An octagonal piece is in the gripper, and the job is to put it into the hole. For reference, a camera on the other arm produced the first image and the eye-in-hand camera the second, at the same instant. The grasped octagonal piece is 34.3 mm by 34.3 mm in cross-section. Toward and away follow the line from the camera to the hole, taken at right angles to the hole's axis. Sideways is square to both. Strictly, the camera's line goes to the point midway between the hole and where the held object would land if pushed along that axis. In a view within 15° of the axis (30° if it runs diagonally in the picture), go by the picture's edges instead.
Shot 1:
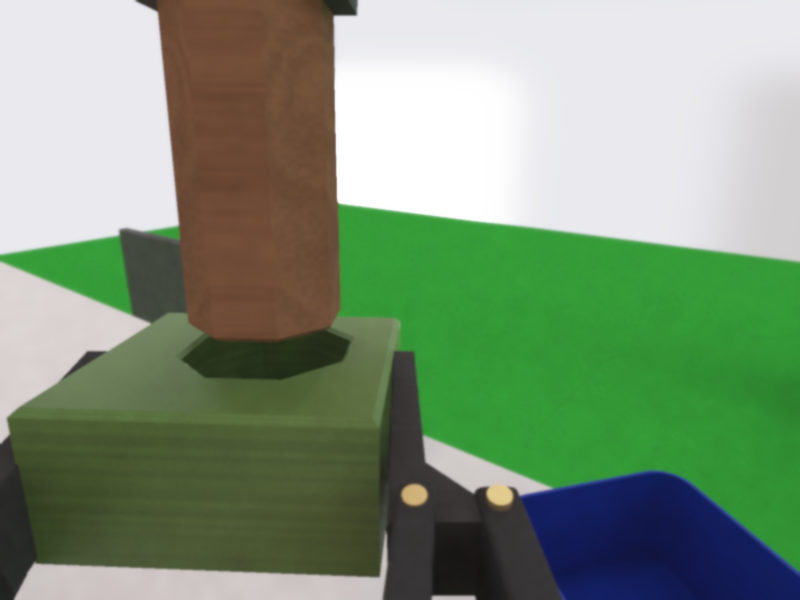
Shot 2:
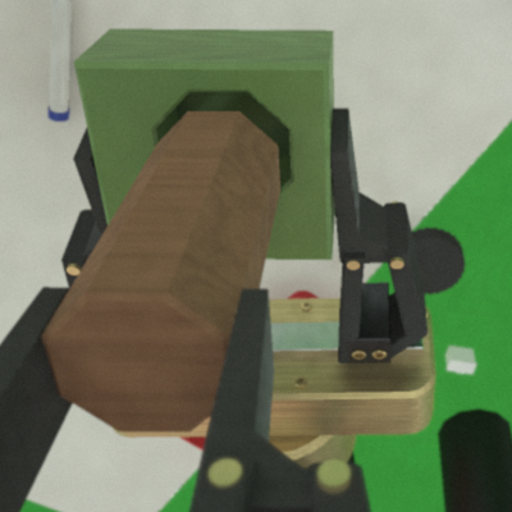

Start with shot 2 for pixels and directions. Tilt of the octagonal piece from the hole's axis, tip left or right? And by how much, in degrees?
0°
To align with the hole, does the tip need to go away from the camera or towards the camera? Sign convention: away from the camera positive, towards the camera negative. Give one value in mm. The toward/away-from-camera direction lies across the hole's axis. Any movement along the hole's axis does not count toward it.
0.0
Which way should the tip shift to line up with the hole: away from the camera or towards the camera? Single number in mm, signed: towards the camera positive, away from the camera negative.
0.0
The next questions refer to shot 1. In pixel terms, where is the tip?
x=268, y=320
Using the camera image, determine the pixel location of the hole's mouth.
x=269, y=346
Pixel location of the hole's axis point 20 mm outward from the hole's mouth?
x=265, y=269
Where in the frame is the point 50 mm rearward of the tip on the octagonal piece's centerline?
x=255, y=109
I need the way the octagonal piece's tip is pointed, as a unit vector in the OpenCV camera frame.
[-0.01, 0.96, 0.26]
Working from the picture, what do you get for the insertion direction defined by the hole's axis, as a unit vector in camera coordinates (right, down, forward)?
[-0.01, 0.96, 0.26]
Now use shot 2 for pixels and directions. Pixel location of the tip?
x=220, y=165
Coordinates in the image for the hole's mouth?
x=224, y=155
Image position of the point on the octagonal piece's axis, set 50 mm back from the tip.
x=182, y=261
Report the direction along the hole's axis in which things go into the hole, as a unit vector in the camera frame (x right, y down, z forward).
[0.01, -0.52, 0.86]
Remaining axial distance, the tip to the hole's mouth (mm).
6.9 mm
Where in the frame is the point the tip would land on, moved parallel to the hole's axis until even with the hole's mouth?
x=224, y=155
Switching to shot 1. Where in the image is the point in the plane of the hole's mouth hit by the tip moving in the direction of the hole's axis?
x=269, y=346
